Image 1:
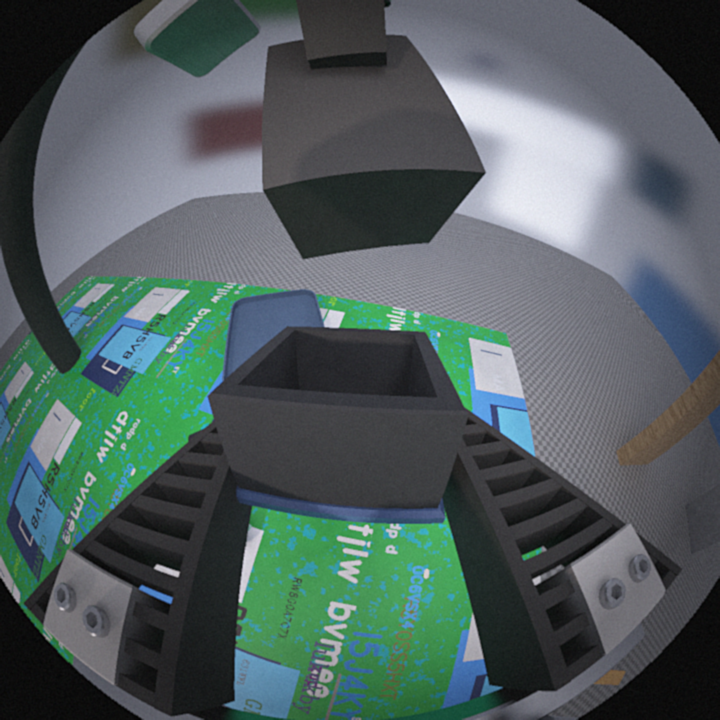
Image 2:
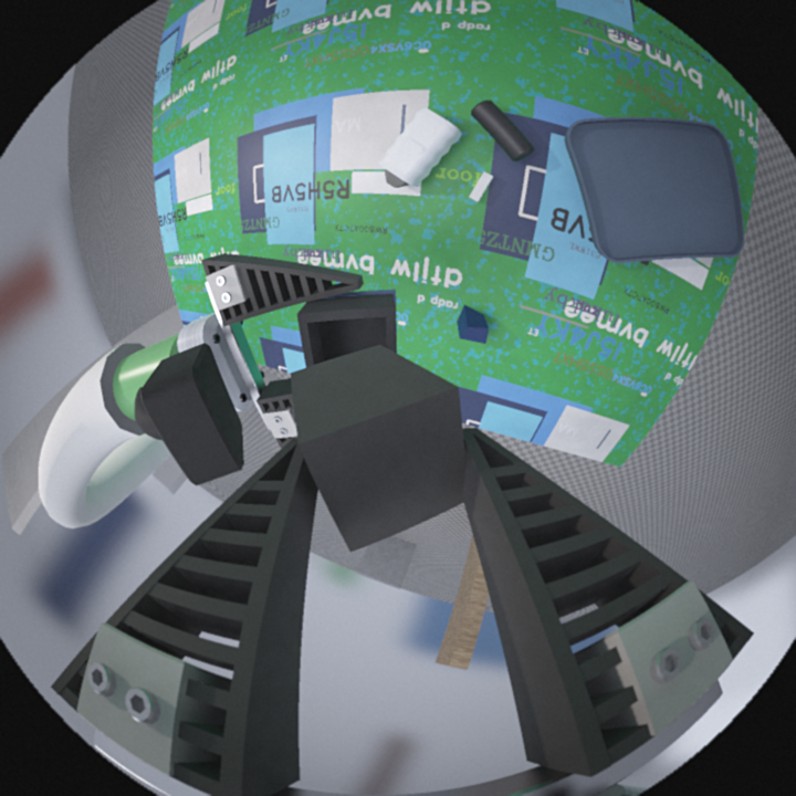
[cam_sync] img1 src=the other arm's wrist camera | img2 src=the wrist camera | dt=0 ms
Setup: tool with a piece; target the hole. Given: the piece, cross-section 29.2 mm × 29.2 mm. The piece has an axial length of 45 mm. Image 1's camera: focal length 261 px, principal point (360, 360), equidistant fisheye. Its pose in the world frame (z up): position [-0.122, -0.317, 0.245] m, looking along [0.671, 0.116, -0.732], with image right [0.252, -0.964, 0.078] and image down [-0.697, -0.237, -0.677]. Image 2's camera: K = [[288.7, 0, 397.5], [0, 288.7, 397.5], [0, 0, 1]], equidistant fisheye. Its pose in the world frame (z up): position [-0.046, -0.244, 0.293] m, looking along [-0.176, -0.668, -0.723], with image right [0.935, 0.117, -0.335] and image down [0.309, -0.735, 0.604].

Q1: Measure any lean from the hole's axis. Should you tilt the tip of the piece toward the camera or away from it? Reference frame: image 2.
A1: toward

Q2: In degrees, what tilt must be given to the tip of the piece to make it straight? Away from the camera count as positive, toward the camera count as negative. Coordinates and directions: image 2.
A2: -16°

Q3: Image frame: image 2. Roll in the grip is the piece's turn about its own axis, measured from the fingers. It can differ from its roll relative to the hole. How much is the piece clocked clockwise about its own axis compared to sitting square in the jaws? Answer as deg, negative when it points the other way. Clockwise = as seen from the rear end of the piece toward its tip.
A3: -10

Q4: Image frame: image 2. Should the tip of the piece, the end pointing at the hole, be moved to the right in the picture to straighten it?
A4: Yes

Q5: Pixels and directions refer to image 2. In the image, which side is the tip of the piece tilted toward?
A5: Left

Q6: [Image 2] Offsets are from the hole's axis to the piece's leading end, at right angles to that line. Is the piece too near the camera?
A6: No

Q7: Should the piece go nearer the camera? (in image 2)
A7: Yes

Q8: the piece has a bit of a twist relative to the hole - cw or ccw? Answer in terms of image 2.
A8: ccw
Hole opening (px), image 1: (345, 353)
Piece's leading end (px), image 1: (372, 220)
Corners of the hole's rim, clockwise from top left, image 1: (237, 384), (294, 329), (414, 334), (437, 397)
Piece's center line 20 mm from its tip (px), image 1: (354, 140)
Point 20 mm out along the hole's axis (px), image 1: (345, 245)
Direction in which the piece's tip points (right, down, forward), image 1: [0.16, 0.98, 0.07]
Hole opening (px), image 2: (349, 355)
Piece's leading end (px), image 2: (347, 400)
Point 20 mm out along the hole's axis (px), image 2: (345, 381)
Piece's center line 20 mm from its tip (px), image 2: (364, 426)
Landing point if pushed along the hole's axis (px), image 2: (352, 365)
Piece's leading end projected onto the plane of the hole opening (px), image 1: (368, 353)

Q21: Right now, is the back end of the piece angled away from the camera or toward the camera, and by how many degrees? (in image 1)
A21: Away from the camera, 19 degrees

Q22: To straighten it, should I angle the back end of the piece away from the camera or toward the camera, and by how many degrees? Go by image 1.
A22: Toward the camera, 19 degrees

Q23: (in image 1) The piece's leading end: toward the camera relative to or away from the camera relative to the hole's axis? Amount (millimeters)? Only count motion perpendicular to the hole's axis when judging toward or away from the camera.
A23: Away, 0.2 mm

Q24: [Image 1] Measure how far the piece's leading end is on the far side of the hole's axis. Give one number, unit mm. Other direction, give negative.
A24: 0.2
